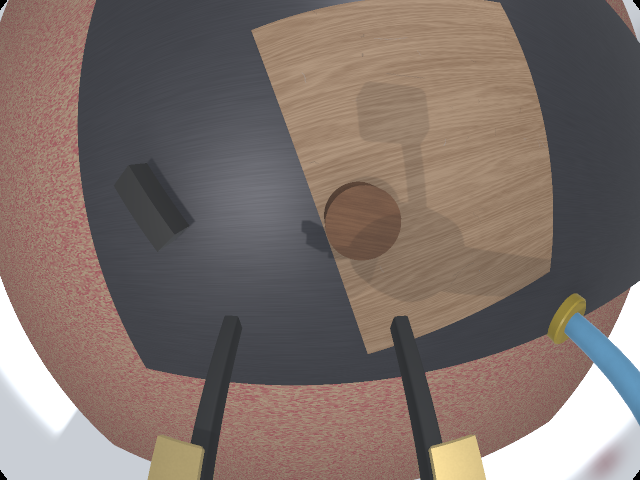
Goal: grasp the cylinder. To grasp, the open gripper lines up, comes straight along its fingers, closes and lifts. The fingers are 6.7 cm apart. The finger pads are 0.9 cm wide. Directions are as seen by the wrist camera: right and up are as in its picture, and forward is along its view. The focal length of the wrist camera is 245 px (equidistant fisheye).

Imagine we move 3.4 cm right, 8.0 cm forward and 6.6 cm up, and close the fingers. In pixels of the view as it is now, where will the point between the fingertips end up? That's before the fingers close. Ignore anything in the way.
(363, 200)

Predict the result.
It's held firmly, and lifts cleanly.
